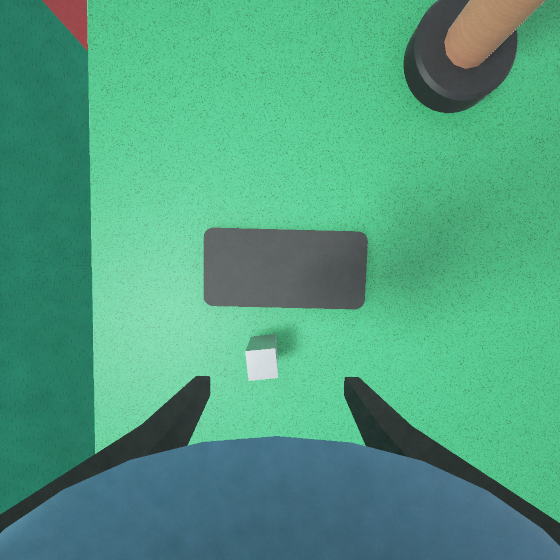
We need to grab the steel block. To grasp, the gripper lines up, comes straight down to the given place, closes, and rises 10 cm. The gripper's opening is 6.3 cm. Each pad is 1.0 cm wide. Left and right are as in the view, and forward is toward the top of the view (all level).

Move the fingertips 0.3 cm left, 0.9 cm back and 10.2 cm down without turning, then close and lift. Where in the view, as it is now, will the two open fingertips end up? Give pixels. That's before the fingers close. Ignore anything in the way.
(239, 336) and (309, 336)

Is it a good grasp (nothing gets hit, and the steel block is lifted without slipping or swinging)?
No.
